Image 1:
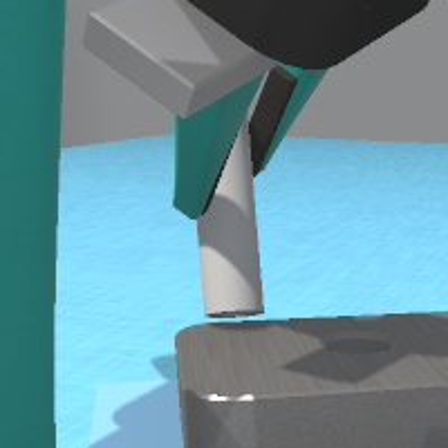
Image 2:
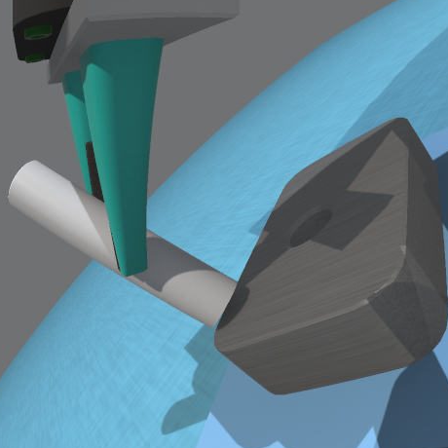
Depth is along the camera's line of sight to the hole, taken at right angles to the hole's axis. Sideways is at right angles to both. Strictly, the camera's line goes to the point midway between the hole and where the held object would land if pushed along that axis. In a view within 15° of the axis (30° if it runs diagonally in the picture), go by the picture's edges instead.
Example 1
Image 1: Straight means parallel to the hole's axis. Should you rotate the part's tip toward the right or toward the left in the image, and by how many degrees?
Toward the left, 3°
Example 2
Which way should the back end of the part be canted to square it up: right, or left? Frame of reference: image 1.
It should be canted right.
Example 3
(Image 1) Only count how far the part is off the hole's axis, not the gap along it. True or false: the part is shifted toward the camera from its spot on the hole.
False
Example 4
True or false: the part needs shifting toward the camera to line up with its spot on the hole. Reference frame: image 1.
True
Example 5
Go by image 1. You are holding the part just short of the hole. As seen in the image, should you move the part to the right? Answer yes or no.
Yes
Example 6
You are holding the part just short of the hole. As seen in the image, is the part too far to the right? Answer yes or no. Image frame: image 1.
No
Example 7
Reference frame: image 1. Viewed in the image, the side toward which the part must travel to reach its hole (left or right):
Right
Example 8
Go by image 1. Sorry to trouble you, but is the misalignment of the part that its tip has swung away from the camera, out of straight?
No
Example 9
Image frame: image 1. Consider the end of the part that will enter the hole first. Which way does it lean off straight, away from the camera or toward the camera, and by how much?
Toward the camera, 21°
